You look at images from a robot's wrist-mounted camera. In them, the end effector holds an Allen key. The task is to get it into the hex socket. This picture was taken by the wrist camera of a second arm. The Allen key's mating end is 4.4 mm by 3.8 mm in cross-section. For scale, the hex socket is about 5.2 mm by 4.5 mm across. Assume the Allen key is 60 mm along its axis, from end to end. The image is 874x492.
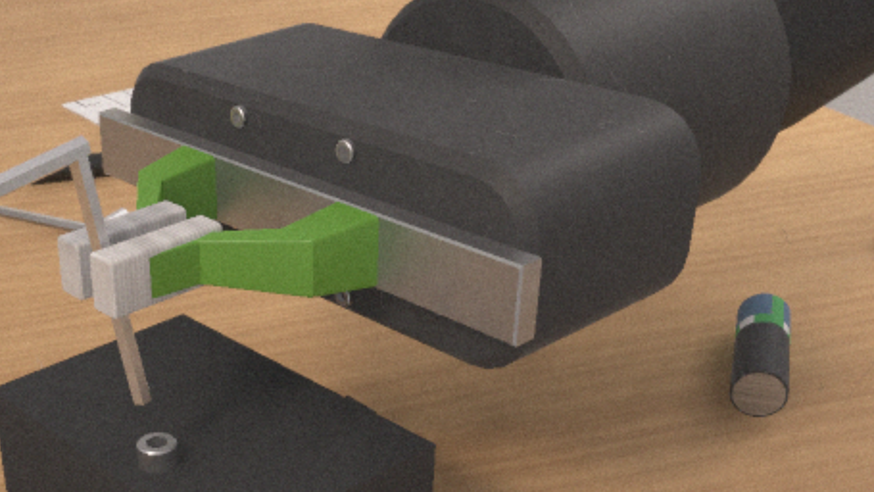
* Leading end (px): [142, 401]
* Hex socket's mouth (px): [156, 442]
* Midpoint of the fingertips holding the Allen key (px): [84, 277]
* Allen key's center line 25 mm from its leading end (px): [115, 299]
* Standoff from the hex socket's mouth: 9 mm
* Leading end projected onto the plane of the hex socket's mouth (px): [145, 437]
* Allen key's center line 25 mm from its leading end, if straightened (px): [134, 295]
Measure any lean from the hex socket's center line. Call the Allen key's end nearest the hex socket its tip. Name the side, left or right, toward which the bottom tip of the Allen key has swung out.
right
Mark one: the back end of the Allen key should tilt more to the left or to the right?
right
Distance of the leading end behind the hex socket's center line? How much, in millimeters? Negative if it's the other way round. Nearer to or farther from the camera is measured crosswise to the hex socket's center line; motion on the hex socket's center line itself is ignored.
2
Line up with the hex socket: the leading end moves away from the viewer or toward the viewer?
Toward
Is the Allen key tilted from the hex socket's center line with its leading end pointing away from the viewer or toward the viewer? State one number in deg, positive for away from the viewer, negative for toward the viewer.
1.5
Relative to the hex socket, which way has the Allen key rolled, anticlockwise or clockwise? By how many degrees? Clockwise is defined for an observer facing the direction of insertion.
Unclear from this view: probably between 12.0 degrees clockwise and 31.0 degrees anticlockwise. A closer look or another angle would help.
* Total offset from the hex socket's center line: 3 mm
